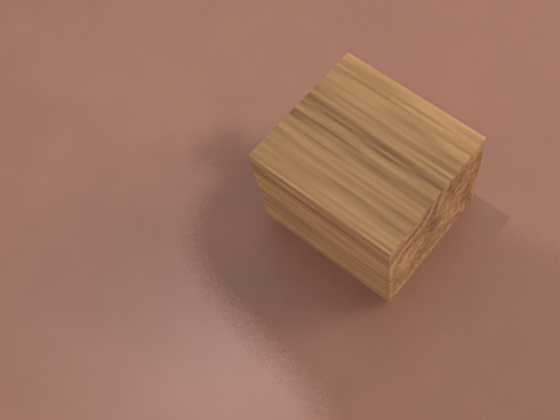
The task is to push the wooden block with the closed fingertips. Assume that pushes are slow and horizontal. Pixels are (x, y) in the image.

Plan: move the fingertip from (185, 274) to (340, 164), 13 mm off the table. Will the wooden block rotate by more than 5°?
Yes.
